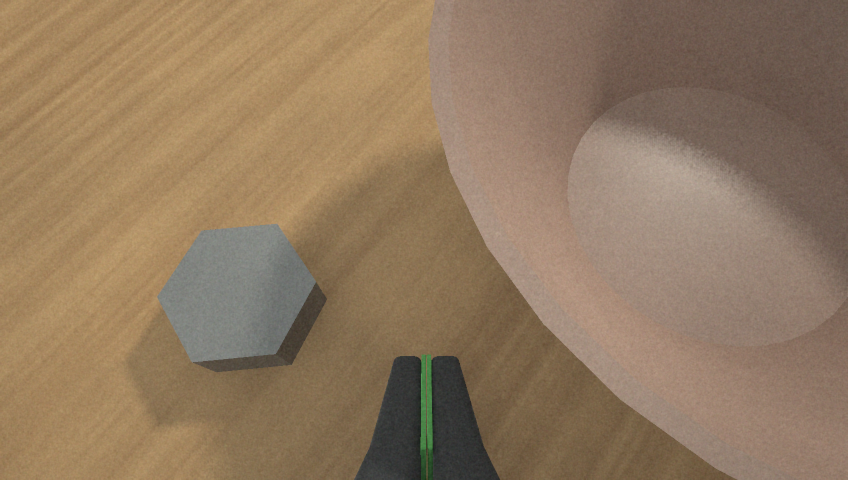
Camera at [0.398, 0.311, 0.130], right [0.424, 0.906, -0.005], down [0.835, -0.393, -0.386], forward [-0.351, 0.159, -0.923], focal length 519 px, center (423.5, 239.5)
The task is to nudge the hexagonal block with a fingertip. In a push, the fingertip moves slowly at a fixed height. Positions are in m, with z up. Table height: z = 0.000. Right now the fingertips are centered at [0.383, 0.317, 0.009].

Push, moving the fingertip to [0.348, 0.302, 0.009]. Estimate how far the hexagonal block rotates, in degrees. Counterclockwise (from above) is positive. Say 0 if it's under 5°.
19

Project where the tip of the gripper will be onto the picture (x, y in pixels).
[309, 277]

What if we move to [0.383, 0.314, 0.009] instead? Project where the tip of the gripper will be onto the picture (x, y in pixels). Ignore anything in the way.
[412, 386]
